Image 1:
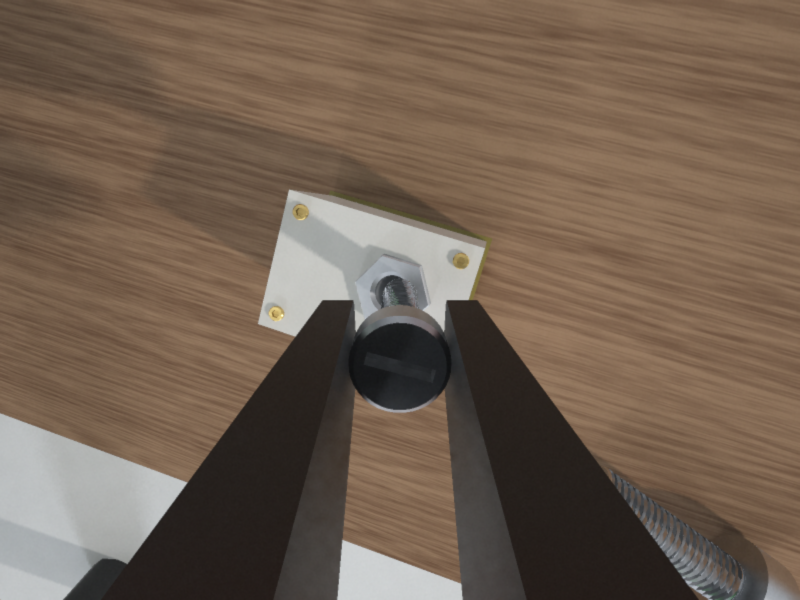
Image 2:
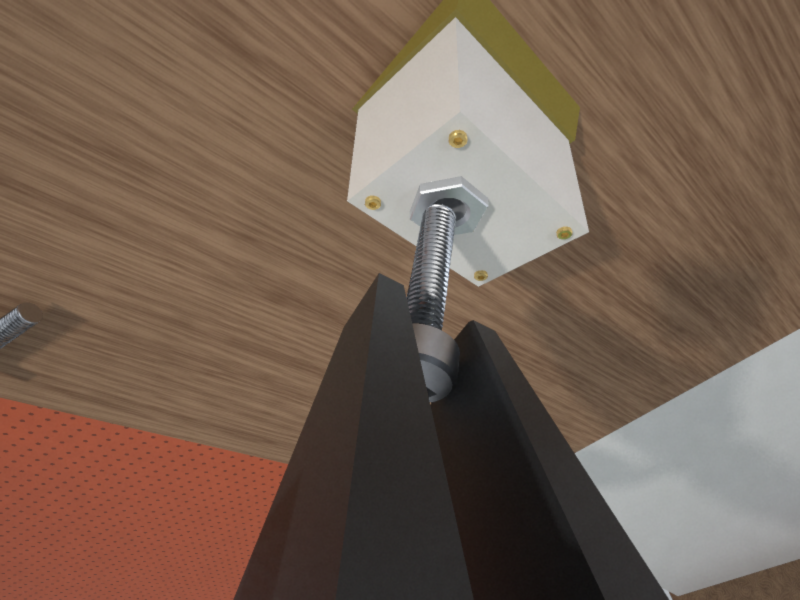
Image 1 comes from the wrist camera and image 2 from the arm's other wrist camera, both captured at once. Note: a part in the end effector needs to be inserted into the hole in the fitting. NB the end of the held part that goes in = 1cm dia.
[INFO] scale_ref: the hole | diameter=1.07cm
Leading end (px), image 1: (400, 294)
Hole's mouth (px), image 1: (391, 293)
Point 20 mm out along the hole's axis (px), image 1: (376, 304)
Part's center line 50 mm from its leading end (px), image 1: (400, 354)
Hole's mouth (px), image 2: (448, 213)
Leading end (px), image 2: (439, 217)
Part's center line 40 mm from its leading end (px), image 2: (422, 322)
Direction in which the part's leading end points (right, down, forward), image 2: [0.15, -0.73, 0.66]
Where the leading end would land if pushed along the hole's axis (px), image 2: (439, 210)
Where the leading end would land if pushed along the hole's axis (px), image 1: (401, 293)
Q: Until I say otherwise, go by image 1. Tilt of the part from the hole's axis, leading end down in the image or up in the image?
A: Up
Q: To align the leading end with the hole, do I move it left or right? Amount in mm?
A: Left, 3.0 mm
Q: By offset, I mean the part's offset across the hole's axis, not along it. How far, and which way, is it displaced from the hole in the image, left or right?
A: 3.0 mm right
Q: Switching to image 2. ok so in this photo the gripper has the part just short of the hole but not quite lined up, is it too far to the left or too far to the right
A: too far to the left
